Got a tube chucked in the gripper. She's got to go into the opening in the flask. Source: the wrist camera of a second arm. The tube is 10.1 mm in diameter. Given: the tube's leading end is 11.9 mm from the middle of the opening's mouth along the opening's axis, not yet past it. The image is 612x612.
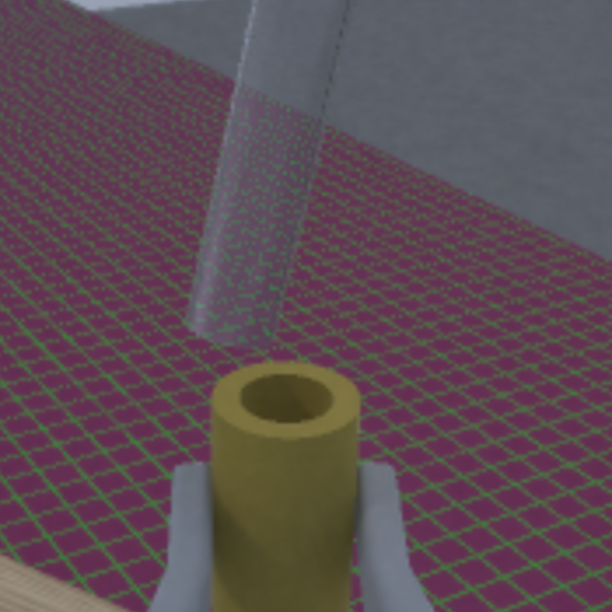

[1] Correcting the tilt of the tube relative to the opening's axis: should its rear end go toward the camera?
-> Yes

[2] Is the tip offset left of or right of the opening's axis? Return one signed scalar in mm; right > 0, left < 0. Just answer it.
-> -7

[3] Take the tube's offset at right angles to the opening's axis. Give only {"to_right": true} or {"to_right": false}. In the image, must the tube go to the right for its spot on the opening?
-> {"to_right": true}

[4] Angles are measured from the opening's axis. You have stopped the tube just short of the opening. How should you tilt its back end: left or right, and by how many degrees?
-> Left, 11.6°

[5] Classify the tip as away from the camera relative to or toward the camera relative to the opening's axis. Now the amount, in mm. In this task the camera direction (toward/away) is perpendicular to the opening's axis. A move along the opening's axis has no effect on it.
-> 6 mm toward

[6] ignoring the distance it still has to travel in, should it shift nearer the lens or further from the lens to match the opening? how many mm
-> further from the lens, 6 mm
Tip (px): x=229, y=330
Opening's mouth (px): x=286, y=397
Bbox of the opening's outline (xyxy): [239, 374, 333, 423]
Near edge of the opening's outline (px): x=286, y=423
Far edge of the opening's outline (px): x=285, y=374
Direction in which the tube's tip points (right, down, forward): [-0.21, 0.94, 0.28]
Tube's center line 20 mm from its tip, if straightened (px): x=230, y=159
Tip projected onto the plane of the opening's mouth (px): x=229, y=423
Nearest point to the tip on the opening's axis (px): x=288, y=307
